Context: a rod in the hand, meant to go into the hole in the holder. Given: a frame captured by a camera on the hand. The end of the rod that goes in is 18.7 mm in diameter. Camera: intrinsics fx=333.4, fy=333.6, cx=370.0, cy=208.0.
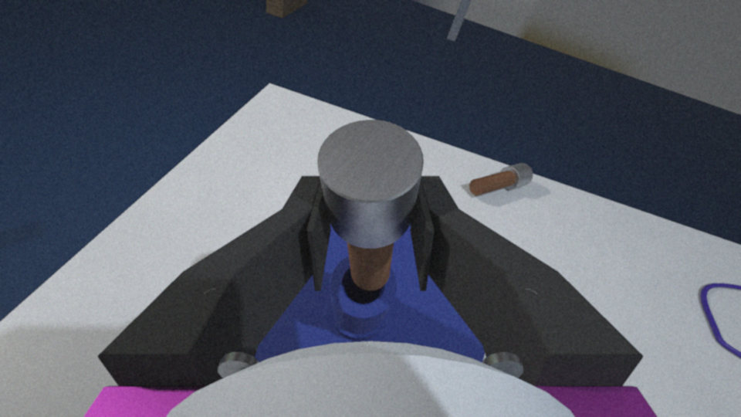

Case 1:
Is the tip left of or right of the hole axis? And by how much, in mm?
right, 2.2 mm

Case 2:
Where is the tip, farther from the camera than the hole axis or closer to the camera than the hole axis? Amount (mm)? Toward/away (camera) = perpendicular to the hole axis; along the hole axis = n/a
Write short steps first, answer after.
Tip at [370, 271], hole at [363, 283]
Gap along the axis ≈ 1.7 mm
Pushed straight in, it lands at [370, 272]
Its miss has a component of 12.0 px farther from the camera
Scale that way ≈ 1.99 px/mm
Offset = 12.0 / 1.99 = 6.0 mm
So: farther, 6.0 mm

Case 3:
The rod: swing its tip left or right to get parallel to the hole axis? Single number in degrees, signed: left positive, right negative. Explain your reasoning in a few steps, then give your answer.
Tip at [370, 271]
50 mm back along its center line: [370, 222]
If it were straight, that would be at [380, 223]
The difference has a component of 10.4 px left
At about 2.8 px/mm, that's 10.4 / 2.8 = 3.7 mm
Its rear end leans asin(3.7 / 50) = 4° that way, so its tip points right
So: +4
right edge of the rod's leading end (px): [389, 275]
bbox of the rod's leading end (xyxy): [351, 253, 389, 290]
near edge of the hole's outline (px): [359, 303]
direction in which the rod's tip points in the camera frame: [0.00, 0.51, 0.86]
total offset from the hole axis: 6.4 mm
